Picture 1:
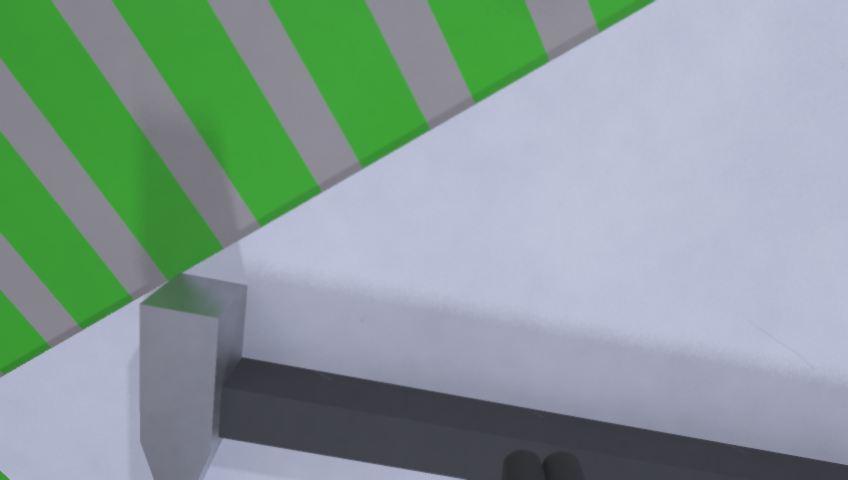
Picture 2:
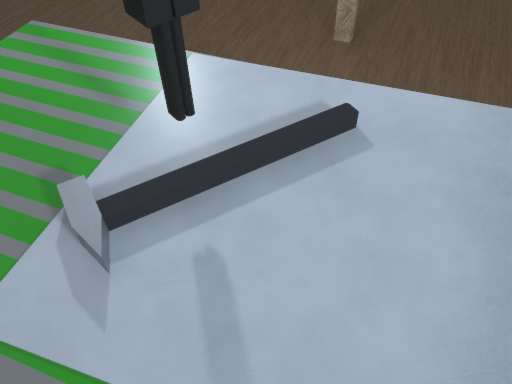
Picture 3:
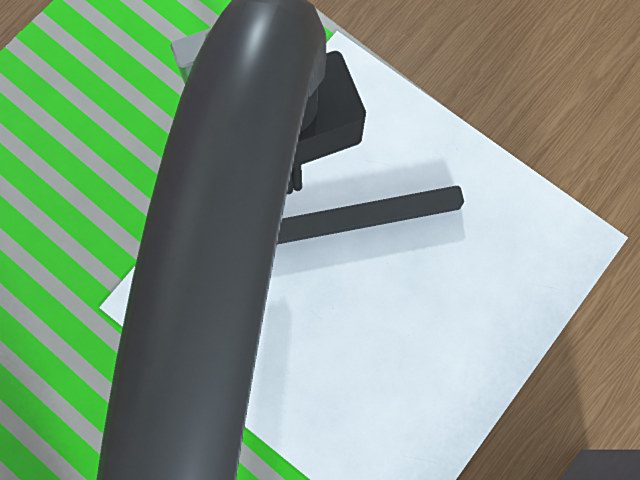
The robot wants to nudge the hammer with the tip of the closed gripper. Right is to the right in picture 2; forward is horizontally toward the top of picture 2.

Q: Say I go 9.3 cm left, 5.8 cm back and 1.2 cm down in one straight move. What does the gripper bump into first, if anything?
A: Nothing
